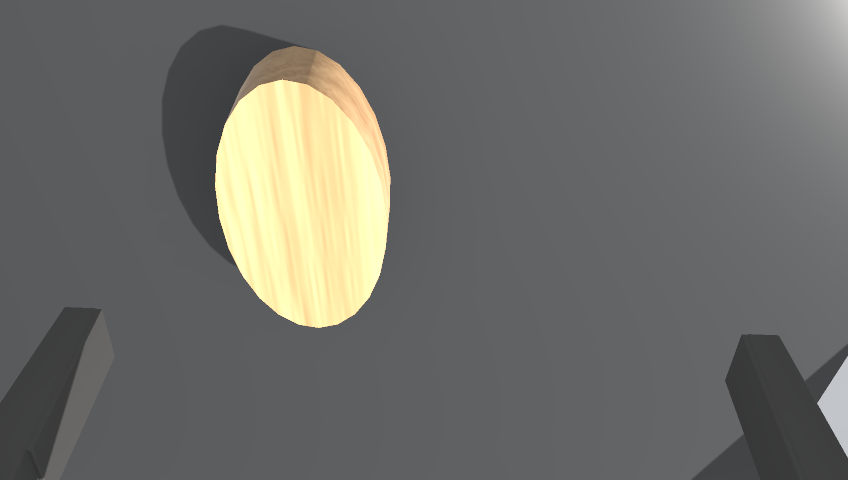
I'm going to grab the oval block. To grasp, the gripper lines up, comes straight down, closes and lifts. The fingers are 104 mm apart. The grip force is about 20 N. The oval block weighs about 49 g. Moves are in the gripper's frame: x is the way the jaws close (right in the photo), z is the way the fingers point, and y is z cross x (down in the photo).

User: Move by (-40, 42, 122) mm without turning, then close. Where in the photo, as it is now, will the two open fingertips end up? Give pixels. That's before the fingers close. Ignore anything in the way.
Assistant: (136, 156) and (467, 169)

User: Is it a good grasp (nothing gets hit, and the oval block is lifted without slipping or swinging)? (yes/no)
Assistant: yes
